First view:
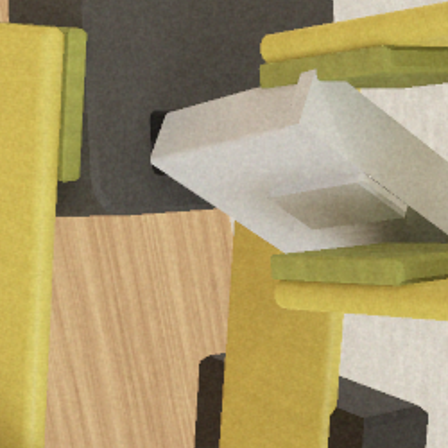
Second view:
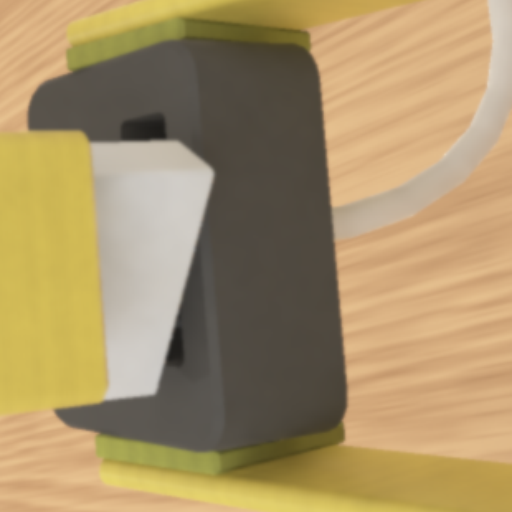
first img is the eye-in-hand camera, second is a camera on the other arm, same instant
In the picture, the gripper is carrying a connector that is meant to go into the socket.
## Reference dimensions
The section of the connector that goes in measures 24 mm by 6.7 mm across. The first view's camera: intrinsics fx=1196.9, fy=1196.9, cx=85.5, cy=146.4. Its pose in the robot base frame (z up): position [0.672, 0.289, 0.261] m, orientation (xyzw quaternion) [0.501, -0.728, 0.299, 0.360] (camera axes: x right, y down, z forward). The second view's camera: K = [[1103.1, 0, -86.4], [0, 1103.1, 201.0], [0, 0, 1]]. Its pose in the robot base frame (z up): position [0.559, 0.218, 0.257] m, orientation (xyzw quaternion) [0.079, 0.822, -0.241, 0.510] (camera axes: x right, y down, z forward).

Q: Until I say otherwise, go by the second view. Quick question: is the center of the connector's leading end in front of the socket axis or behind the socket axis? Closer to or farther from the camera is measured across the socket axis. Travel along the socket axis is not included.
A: in front

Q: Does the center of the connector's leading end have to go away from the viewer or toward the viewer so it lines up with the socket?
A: away

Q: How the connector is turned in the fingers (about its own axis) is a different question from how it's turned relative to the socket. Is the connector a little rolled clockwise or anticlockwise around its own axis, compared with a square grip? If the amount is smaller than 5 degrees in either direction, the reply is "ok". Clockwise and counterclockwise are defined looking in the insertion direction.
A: clockwise

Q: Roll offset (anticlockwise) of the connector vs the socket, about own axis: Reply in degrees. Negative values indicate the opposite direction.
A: -31.6

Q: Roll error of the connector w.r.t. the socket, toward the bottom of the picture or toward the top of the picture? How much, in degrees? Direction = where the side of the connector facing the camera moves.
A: 31.6 degrees down

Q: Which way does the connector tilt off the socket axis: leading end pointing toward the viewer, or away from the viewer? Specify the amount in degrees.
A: 5.7 degrees toward

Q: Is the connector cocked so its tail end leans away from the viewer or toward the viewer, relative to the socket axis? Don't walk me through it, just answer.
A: away
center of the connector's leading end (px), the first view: (232, 188)
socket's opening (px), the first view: (232, 140)
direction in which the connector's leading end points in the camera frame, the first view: [-0.57, 0.15, 0.81]
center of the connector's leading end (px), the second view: (166, 270)
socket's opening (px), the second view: (151, 240)
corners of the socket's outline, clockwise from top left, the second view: (119, 121), (164, 110), (185, 367), (138, 363)
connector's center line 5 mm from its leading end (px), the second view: (119, 274)
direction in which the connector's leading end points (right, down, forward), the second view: [0.94, -0.04, 0.33]
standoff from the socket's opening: 3 mm
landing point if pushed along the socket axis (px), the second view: (190, 269)
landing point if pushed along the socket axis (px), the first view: (216, 188)

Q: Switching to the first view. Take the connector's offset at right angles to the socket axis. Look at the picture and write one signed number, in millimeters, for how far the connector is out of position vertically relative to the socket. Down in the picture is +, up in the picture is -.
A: +6 mm

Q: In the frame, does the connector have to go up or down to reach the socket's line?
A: It has to go up in the frame.

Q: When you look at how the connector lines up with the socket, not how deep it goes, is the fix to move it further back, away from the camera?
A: Yes

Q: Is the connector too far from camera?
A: No
